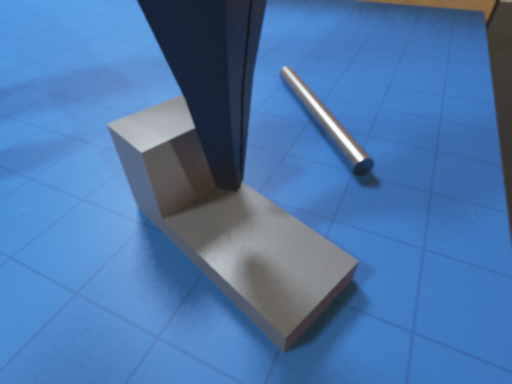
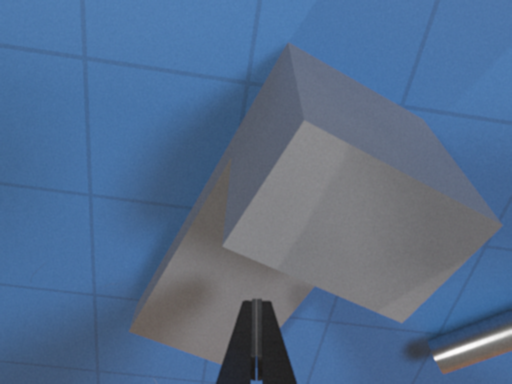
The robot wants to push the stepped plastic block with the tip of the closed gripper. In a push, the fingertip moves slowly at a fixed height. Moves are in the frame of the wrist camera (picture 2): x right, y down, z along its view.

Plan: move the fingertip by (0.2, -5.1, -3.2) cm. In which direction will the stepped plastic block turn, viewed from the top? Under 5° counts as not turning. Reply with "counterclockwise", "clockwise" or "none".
clockwise
